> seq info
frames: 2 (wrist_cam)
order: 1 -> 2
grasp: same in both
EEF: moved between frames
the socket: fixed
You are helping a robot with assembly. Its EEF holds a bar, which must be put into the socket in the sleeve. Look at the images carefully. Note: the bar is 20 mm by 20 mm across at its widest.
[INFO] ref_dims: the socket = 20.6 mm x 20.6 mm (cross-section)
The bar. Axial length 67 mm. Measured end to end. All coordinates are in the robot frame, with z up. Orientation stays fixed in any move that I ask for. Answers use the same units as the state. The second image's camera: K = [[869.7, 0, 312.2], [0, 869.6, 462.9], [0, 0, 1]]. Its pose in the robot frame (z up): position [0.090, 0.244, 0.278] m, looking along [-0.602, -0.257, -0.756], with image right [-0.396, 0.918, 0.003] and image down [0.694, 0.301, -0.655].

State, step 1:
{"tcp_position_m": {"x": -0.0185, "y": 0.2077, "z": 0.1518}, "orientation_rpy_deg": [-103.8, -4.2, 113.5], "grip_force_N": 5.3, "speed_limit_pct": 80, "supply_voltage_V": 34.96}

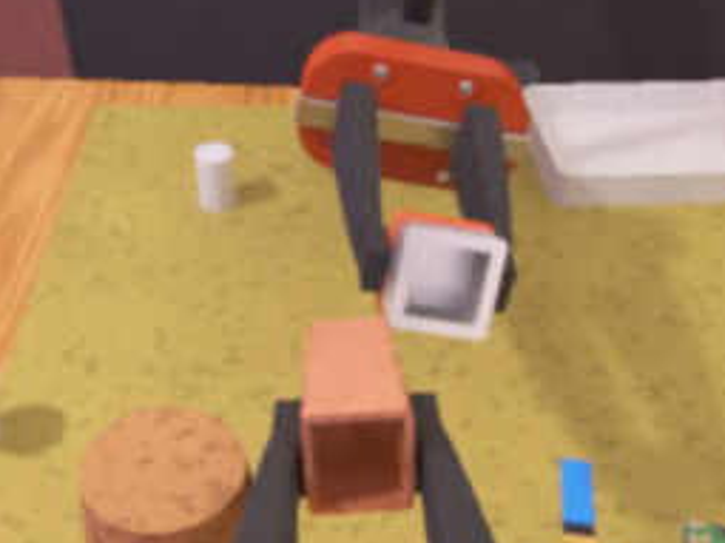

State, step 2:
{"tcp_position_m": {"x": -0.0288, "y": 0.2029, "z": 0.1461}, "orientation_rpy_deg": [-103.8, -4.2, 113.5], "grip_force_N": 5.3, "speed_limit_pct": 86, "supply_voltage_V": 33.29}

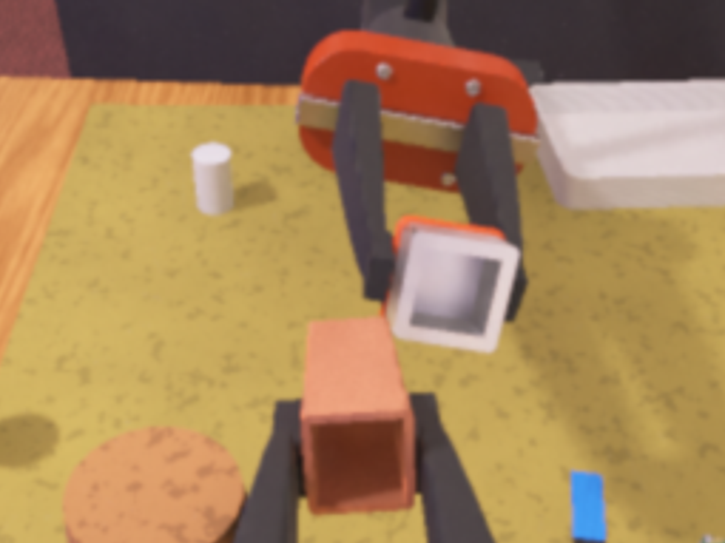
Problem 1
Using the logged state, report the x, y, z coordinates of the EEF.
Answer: {"x": -0.0288, "y": 0.2029, "z": 0.1461}

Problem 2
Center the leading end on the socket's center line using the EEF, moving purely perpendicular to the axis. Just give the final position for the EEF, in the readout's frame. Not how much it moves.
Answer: {"x": -0.0461, "y": 0.2258, "z": 0.1581}
